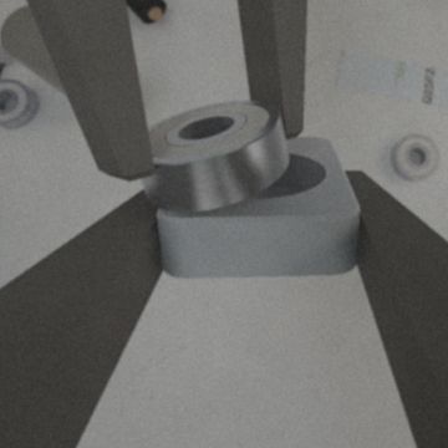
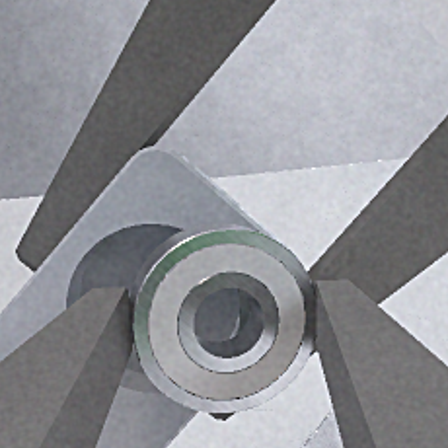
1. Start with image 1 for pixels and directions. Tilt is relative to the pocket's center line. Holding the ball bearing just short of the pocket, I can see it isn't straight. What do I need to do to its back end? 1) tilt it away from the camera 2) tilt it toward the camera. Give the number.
1
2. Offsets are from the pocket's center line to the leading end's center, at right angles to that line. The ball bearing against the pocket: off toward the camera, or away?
toward the camera
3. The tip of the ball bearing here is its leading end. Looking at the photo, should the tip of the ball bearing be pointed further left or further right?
It should be pointed further left.
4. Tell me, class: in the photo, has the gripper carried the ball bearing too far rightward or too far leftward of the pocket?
It has carried it too far leftward.
